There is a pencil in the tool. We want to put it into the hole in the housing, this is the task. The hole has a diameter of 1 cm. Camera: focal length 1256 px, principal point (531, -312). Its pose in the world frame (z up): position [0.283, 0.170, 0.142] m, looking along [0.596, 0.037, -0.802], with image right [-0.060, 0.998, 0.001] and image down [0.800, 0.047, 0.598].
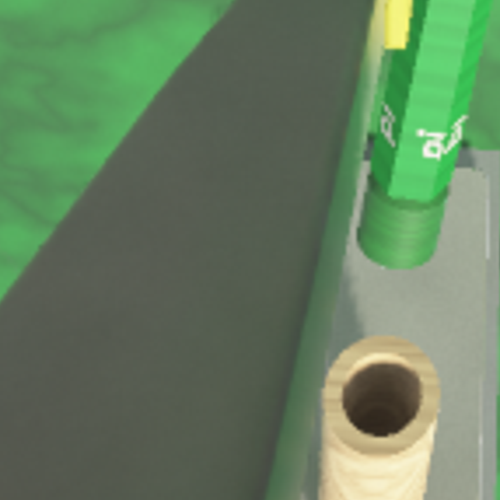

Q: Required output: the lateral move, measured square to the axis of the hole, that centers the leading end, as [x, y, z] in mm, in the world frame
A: [0.0, 0.3, 2.7]

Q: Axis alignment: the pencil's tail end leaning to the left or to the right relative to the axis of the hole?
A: Right

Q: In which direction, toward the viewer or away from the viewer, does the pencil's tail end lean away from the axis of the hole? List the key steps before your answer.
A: If it were straight, the pencil would be seen about 29° from end-on
It's seen about 48° from end-on
Its tail end leans 48 - 29 = 19° away from the viewer, so its leading end points toward the viewer
=> Away

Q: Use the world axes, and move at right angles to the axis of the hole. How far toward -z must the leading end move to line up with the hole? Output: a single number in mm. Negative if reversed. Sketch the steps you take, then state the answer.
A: Move to the right ≈ 0.3 mm, along [0.06, 1.00, 0.02]
Move away from the viewer ≈ -2.7 mm, along [0.00, 0.02, -1.00]
z: 0.3 × 0.02 + -2.7 × -1.0 = 2.7 mm
=> -2.7

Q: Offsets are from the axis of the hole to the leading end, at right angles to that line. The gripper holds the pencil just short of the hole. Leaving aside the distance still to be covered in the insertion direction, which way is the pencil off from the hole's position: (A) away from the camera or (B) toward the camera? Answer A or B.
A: A

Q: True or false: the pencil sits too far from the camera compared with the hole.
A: True

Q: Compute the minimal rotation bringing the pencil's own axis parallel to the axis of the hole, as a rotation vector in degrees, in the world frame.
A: [1, 19, 5]

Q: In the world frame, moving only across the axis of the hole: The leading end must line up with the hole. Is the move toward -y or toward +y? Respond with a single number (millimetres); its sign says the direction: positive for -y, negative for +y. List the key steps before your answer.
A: Move to the right ≈ 0.3 mm, along [0.06, 1.00, 0.02]
Move away from the viewer ≈ -2.7 mm, along [0.00, 0.02, -1.00]
y: 0.3 × 1.0 + -2.7 × 0.02 = 0.2 mm
=> -0.2
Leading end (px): (395, 245)
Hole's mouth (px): (382, 393)
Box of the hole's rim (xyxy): [341, 353, 422, 436]
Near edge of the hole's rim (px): (377, 436)
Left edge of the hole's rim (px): (341, 390)
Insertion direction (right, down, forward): [-0.12, 0.80, 0.59]
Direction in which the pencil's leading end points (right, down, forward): [-0.21, 0.93, 0.30]
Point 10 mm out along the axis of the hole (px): (386, 355)
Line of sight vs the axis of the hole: 24°

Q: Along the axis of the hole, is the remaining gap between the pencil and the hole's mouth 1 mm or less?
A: No
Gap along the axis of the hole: 29.9 mm
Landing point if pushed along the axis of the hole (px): (381, 371)
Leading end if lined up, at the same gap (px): (395, 268)
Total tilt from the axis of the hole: 19°
